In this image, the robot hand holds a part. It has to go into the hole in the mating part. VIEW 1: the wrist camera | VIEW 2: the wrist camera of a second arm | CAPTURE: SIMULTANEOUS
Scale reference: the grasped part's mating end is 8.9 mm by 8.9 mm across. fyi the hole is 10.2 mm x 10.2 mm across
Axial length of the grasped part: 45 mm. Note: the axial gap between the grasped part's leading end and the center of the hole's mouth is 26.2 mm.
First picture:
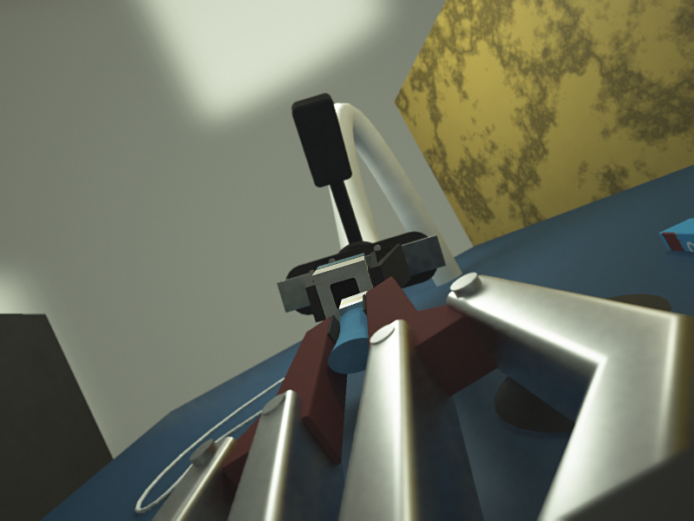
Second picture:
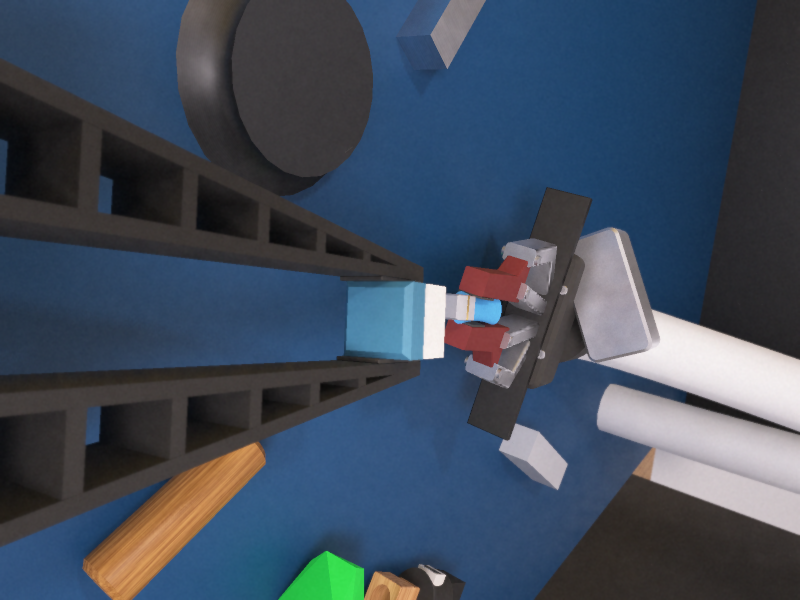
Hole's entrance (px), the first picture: x=346, y=293
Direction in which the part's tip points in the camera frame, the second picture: [-0.49, -0.04, -0.87]
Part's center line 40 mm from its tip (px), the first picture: x=355, y=347
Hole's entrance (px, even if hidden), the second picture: x=413, y=320
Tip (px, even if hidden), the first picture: x=359, y=307
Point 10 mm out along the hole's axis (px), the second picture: x=426, y=321
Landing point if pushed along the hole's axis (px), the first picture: x=359, y=289

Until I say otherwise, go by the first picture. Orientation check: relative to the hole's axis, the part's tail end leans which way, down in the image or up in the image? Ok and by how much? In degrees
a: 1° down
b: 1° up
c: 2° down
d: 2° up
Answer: d

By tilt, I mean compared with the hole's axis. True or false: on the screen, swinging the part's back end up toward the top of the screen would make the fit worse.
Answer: True
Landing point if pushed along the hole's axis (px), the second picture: x=413, y=303
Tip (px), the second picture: x=446, y=306
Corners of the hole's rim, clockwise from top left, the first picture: x=329, y=284, x=354, y=277, x=362, y=302, x=337, y=309

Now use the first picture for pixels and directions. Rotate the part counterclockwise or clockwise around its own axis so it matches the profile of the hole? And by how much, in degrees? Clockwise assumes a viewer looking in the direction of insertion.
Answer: Clockwise, 3°
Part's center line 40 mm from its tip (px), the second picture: x=488, y=309
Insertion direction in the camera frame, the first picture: [0.04, -0.13, 0.99]
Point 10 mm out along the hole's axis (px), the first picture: x=345, y=299

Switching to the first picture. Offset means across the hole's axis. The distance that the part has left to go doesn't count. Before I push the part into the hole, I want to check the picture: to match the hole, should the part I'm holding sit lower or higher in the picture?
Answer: lower

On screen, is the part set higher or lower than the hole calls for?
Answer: higher

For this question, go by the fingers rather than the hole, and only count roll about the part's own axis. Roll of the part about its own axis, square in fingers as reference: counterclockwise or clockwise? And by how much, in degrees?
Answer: Clockwise, 14°

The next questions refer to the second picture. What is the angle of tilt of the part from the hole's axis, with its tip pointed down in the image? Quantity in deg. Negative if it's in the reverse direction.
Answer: 0
